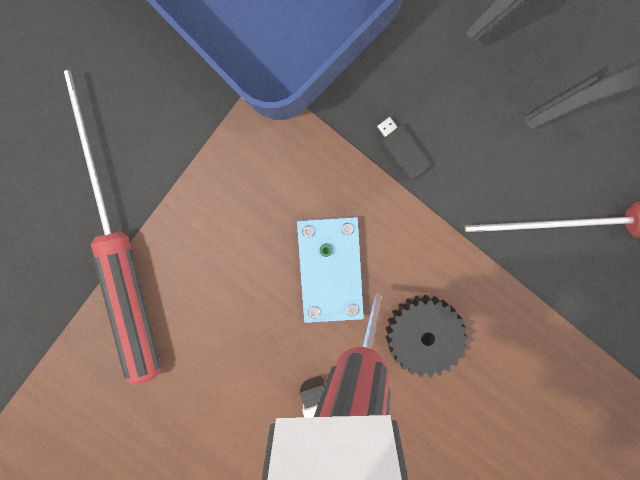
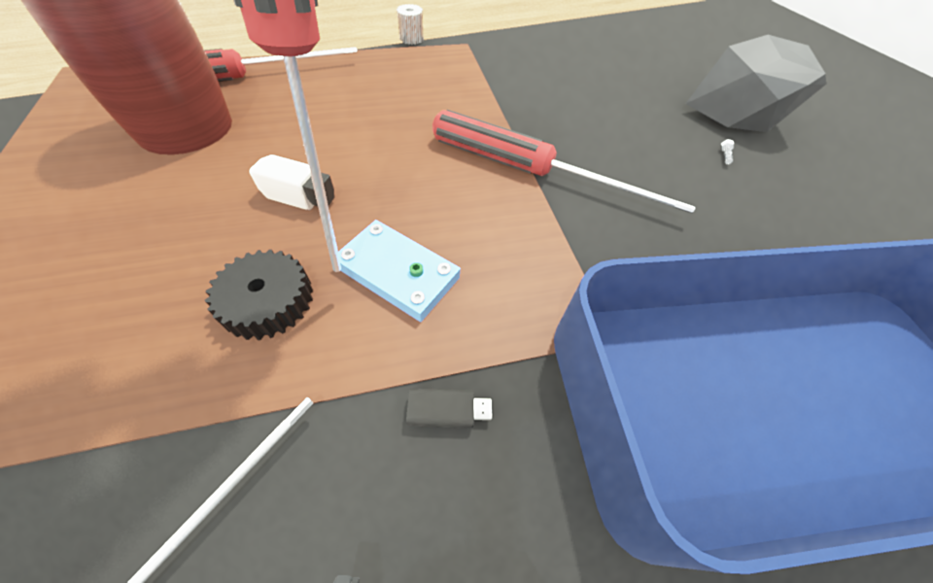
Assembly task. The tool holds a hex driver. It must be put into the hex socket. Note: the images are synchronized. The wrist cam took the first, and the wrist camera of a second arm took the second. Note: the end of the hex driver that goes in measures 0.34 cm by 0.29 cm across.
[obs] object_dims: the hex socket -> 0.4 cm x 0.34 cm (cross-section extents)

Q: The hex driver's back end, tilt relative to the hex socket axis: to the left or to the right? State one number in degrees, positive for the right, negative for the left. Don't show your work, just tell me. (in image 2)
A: 5.3
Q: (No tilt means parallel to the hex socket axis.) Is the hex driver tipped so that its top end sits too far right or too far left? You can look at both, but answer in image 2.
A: right
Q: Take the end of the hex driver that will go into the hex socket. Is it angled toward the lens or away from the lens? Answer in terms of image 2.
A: Toward the lens
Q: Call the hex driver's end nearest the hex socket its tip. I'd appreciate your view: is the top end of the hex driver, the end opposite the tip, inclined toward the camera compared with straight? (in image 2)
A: No
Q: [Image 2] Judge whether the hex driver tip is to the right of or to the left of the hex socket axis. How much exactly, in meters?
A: left, 0.0340 m
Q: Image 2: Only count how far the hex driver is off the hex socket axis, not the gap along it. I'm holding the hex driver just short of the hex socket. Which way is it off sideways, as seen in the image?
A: Left.
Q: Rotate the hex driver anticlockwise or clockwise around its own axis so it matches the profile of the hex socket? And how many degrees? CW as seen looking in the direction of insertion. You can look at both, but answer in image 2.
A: Hard to tell from this view: somewhere between 6.0 degrees clockwise and 30.0 degrees anticlockwise. I'd look again from closer, or from another side.
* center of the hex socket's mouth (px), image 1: (326, 250)
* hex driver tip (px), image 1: (378, 295)
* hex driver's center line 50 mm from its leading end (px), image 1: (370, 332)
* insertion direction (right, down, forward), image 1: [0.02, -0.11, 0.99]
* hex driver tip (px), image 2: (337, 269)
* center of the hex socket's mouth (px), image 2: (416, 267)
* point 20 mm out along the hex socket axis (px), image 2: (412, 238)
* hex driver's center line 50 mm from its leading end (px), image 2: (313, 162)
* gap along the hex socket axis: 0.0064 m
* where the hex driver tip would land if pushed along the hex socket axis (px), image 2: (340, 278)
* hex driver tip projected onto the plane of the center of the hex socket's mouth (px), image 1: (377, 292)
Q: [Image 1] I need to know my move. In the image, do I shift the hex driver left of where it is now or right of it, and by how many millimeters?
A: Left of it, 26.4 mm
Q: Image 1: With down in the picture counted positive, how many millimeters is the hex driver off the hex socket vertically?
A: 21.7 mm
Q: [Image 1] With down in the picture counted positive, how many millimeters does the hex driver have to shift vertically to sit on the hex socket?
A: -21.7 mm
